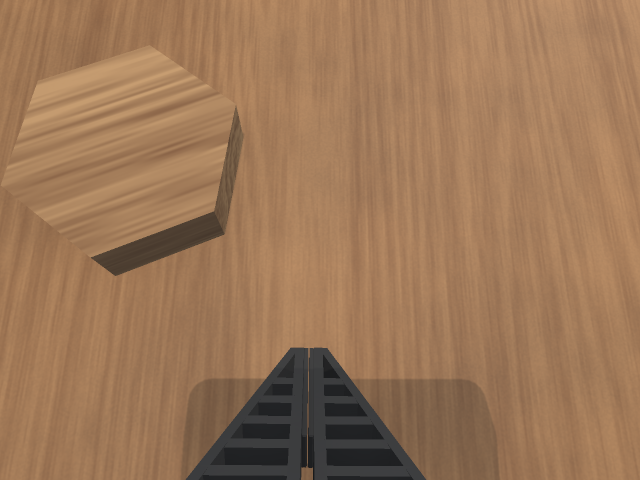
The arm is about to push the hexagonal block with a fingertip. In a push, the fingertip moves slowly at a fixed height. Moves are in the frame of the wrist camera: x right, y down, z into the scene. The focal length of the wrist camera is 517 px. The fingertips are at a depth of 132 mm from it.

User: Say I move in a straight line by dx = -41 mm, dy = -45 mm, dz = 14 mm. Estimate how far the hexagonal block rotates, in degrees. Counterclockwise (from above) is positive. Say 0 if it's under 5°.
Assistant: 0

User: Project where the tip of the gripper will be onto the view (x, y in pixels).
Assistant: (163, 191)
